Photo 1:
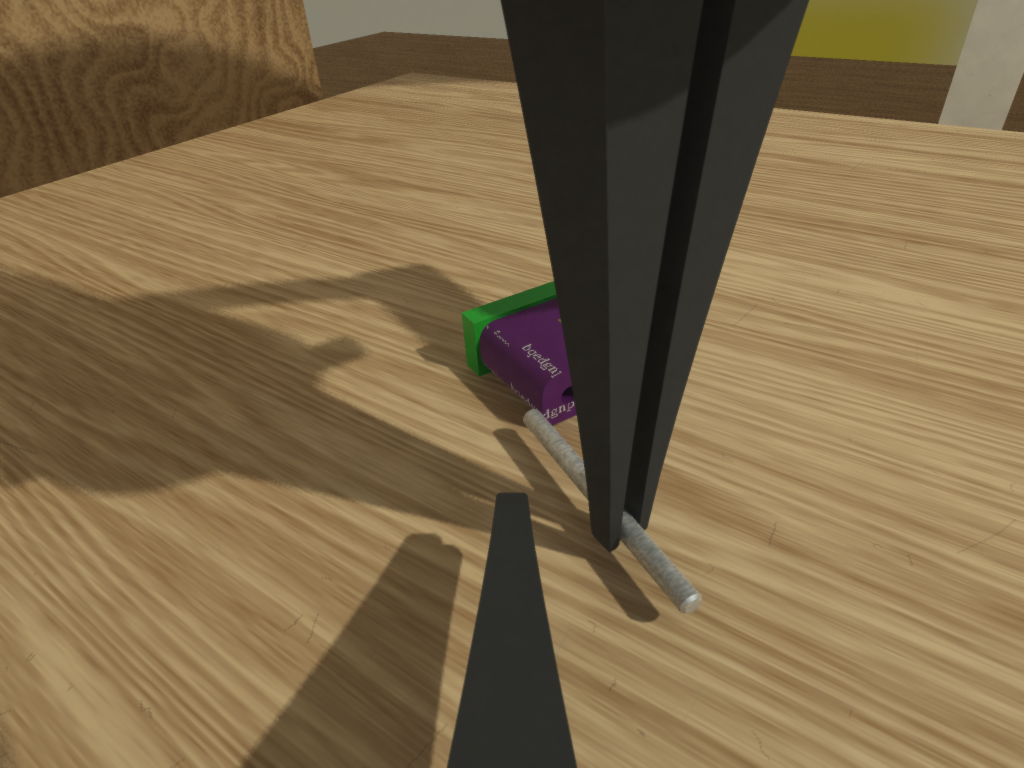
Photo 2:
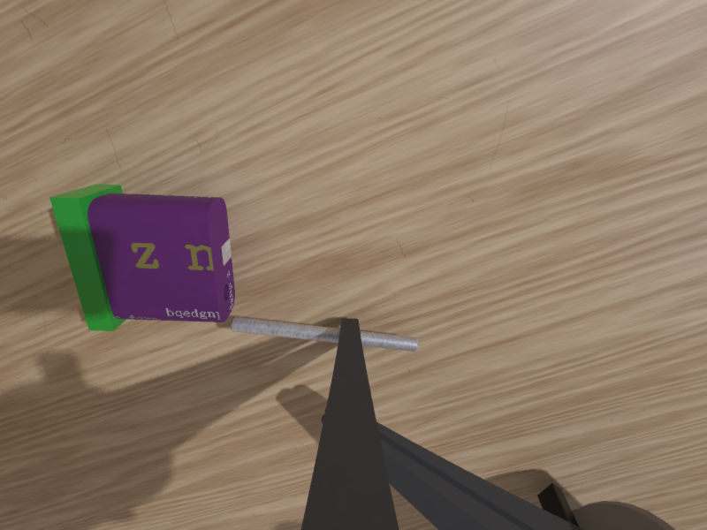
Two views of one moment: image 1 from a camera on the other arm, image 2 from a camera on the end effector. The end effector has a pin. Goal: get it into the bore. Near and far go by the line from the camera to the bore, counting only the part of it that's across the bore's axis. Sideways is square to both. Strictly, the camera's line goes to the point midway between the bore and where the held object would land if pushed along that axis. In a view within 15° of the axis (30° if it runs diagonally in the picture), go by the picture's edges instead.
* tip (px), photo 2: (232, 323)
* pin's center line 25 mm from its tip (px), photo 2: (302, 331)
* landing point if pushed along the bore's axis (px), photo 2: (231, 323)
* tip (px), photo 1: (530, 415)

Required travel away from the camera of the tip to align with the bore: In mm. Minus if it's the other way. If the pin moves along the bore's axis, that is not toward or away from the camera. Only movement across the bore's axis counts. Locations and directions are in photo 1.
6.7

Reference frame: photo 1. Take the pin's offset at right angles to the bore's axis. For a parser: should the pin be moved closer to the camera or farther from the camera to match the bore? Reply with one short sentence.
It should be moved farther from the camera.

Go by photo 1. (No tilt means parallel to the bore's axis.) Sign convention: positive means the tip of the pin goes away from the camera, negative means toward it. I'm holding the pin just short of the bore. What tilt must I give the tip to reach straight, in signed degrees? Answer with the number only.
-3.2

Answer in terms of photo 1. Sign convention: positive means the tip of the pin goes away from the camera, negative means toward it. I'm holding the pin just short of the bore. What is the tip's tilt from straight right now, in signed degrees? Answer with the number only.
3.2
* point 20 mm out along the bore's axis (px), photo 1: (616, 434)
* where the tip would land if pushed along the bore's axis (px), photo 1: (529, 415)
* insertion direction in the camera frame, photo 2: [-1.00, -0.04, -0.01]
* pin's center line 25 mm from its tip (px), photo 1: (579, 473)
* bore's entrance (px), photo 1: (569, 395)
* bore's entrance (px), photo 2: (226, 292)
